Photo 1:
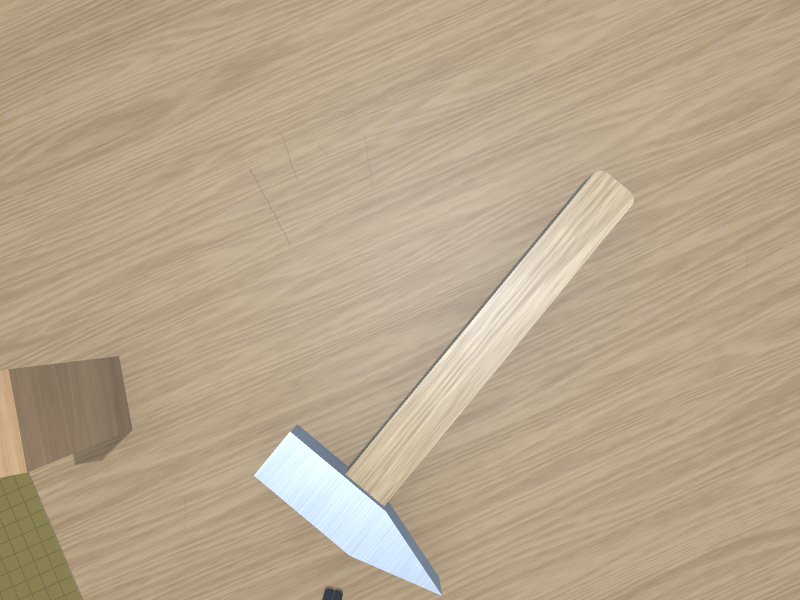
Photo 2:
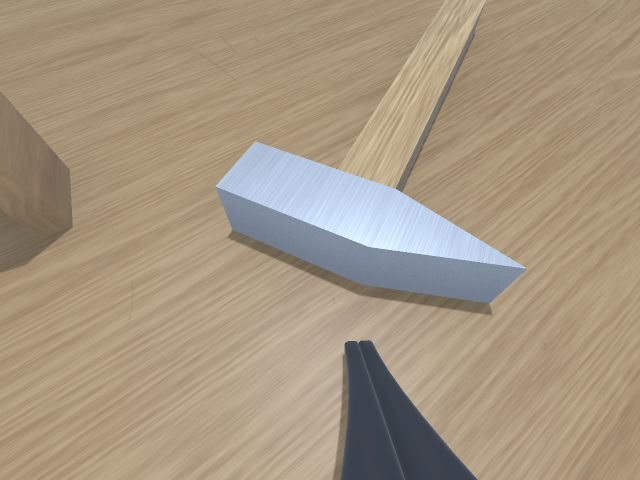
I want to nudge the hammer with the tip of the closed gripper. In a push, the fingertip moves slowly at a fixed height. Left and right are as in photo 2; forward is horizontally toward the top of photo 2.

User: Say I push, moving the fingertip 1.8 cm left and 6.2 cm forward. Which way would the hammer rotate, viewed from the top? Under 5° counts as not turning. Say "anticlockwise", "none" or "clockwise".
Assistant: clockwise
